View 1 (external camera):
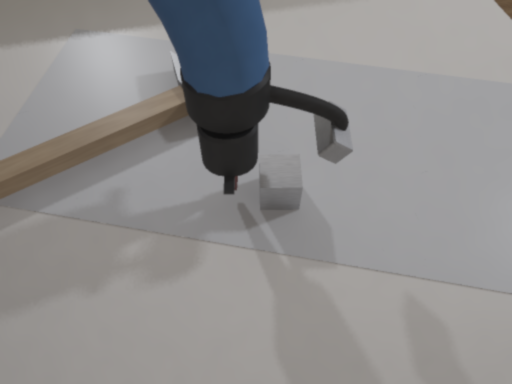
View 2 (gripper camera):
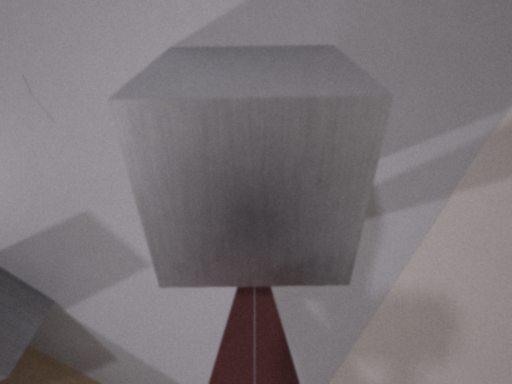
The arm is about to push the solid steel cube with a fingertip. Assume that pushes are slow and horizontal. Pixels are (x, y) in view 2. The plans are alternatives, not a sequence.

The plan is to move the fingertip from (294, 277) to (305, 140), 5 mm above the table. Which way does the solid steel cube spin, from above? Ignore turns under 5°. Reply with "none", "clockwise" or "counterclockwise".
counterclockwise

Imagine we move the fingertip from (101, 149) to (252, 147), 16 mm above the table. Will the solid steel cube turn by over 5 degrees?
No.

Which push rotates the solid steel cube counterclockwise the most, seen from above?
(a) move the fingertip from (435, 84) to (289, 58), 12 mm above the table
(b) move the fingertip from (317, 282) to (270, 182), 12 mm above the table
(a)

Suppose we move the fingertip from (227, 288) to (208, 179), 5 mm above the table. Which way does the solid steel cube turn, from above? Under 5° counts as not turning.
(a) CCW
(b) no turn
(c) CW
c

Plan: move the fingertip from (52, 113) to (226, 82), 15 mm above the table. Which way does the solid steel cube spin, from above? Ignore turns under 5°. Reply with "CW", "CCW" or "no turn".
CW
